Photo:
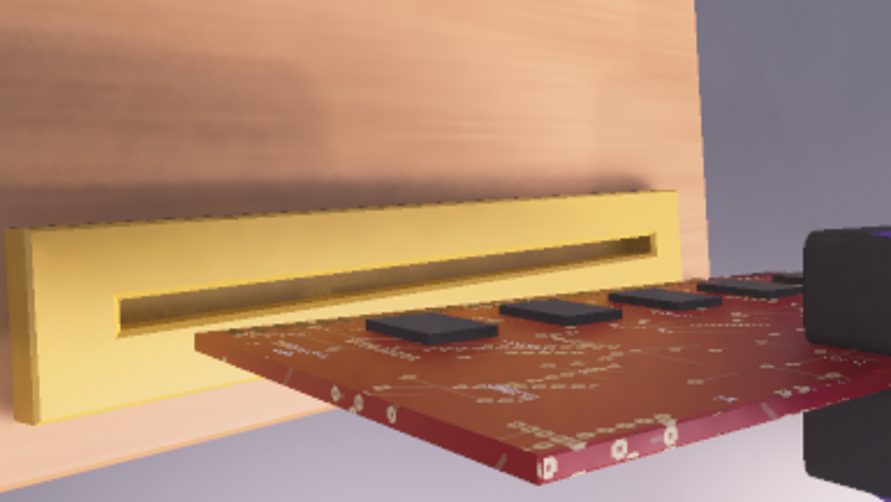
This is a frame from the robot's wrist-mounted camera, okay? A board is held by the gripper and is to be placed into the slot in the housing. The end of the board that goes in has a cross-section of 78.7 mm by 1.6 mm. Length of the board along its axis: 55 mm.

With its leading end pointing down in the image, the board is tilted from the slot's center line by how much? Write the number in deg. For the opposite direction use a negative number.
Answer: -4
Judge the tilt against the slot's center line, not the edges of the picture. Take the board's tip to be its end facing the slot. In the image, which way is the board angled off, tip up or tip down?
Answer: Tip up
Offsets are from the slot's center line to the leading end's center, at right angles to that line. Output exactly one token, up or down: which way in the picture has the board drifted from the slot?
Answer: down
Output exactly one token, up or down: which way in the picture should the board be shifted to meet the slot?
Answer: up
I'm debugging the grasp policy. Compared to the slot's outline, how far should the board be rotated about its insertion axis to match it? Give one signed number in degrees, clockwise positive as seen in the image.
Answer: -2°
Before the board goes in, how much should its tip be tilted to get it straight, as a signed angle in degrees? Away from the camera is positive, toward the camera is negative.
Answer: -9°
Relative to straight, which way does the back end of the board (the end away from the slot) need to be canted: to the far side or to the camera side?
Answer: Far side
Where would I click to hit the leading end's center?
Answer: x=555, y=300
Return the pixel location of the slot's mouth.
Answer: x=459, y=270
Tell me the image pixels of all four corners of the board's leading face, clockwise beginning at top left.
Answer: x=214, y=330, x=765, y=271, x=765, y=282, x=214, y=347
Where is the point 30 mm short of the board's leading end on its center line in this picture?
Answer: x=732, y=327
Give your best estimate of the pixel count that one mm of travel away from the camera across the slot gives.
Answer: 6.2
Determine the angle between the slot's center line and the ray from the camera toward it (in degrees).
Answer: 39°
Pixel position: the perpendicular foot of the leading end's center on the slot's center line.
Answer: x=554, y=271
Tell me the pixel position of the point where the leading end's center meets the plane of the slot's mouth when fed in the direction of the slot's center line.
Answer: x=459, y=297
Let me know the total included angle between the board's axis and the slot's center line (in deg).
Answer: 10°
